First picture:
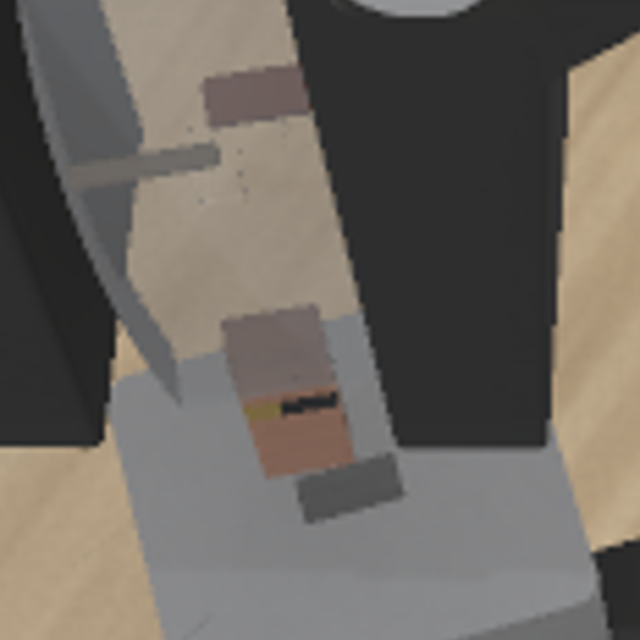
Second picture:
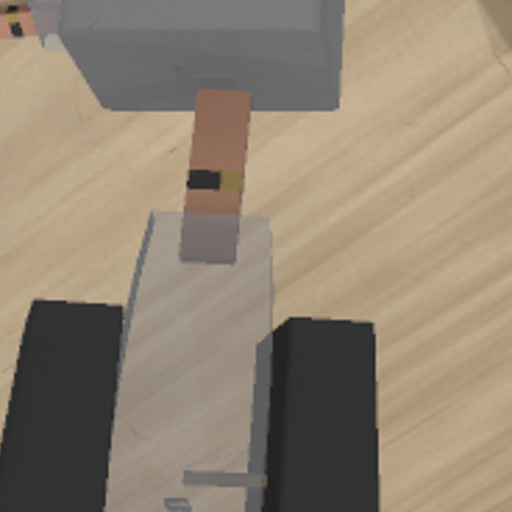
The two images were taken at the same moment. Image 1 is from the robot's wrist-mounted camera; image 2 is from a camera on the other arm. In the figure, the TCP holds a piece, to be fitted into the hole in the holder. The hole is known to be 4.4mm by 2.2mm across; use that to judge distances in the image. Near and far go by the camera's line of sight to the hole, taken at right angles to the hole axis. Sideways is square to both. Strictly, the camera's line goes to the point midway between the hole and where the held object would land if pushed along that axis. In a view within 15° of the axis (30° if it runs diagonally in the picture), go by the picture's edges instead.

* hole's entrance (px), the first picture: (349, 488)
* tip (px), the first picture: (308, 454)
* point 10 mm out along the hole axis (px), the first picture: (316, 393)
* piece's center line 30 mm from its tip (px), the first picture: (209, 120)
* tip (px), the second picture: (225, 94)
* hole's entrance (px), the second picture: (205, 72)
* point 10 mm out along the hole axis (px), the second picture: (194, 204)
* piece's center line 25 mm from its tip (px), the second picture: (187, 439)
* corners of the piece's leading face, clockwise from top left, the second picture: (197, 88), (250, 91), (252, 100), (199, 96)
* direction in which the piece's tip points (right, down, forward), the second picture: [0.03, -0.90, 0.43]
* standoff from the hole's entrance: 1.1 mm
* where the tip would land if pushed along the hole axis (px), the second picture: (226, 80)
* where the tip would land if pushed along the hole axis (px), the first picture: (312, 464)

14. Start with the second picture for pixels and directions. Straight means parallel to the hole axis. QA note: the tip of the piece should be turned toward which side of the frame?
Left

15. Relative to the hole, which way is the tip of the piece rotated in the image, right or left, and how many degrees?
Right, 2 degrees

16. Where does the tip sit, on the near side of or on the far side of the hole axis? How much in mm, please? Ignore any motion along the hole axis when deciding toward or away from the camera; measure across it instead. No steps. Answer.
far side, 1.3 mm

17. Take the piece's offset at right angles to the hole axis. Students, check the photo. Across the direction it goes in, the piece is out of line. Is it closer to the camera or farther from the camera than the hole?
Farther

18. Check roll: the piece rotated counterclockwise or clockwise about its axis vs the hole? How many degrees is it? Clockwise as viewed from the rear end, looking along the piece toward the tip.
clockwise, 6°

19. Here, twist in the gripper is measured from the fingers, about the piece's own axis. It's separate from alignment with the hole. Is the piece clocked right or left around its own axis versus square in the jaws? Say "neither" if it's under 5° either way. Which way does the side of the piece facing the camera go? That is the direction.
left

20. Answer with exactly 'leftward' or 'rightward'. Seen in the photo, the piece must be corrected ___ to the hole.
leftward

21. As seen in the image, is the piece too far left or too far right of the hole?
Too far right

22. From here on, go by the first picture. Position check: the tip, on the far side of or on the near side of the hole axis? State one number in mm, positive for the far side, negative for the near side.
1.7

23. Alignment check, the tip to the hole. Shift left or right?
right
